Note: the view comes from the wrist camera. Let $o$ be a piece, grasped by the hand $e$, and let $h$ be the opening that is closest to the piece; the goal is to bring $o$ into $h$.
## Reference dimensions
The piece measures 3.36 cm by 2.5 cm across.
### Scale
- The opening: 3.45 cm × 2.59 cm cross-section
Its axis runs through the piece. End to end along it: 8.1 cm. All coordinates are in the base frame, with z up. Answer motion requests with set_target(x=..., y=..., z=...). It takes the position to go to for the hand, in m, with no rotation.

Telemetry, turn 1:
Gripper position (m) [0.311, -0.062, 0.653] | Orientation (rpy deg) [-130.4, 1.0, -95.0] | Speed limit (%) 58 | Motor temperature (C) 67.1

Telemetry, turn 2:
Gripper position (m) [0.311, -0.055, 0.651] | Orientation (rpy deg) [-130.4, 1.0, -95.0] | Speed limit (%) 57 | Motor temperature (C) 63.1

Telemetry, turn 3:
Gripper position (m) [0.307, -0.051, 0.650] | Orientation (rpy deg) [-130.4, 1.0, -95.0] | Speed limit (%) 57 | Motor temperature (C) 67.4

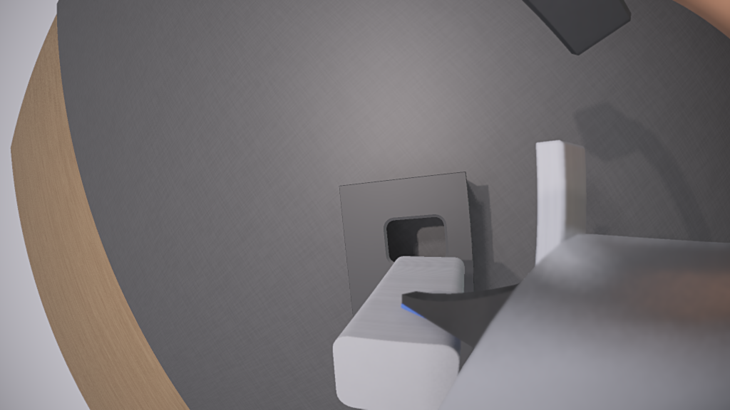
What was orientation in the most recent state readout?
[-130.4, 1.0, -95.0]
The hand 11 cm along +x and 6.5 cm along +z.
set_target(x=0.417, y=-0.051, z=0.715)
